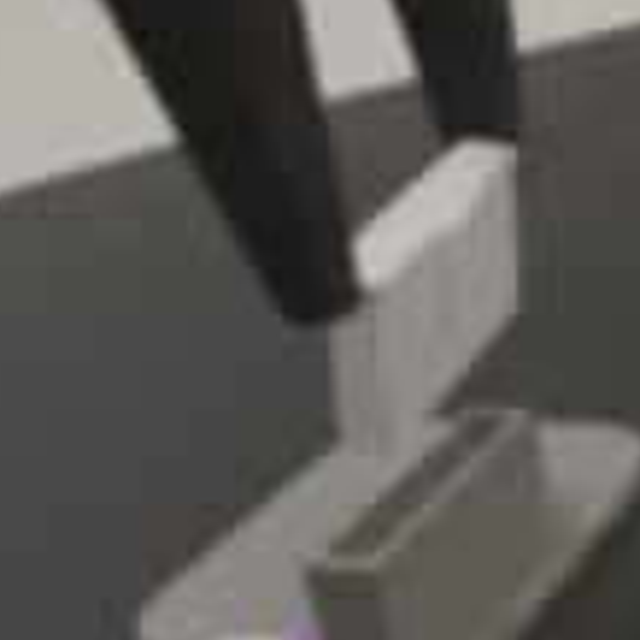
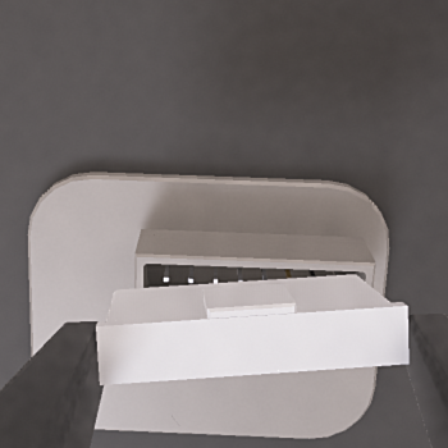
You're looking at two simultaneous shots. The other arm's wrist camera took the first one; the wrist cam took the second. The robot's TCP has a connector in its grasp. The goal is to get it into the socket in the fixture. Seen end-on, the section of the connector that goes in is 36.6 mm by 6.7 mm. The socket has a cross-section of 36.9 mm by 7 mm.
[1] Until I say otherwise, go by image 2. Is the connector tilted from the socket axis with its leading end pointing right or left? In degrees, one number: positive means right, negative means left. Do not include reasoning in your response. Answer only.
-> -5

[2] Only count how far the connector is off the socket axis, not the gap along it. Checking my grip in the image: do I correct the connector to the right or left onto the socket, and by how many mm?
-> Right, 2.7 mm

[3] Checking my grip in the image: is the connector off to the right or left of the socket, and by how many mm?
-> Left, 2.7 mm

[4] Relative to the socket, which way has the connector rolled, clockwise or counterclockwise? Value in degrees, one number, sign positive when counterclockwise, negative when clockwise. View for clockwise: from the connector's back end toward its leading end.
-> 5

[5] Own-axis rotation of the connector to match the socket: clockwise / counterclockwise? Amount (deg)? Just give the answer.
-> Clockwise, 5 degrees

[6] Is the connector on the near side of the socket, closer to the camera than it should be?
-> Yes

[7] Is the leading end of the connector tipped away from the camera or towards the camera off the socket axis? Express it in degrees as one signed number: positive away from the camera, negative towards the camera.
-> 12

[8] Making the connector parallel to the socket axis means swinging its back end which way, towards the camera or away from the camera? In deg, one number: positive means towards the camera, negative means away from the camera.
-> -12

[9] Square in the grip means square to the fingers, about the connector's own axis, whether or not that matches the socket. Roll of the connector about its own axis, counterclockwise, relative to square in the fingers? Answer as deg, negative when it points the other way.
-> 1
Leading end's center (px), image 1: (435, 371)
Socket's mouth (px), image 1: (423, 481)
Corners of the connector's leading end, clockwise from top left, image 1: (469, 297), (518, 305), (394, 458), (339, 447)
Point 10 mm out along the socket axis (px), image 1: (404, 404)
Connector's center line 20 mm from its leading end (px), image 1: (426, 213)
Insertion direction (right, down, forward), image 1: [0.19, 0.90, 0.38]
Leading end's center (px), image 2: (237, 303)
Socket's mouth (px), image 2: (253, 286)
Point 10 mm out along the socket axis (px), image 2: (256, 314)
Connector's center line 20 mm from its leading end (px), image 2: (253, 343)
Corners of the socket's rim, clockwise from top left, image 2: (143, 263), (366, 271), (362, 310), (142, 301)
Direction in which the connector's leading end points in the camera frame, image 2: [-0.04, -0.04, 1.00]
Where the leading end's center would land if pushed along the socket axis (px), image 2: (235, 268)
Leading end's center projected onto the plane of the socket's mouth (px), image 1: (458, 470)
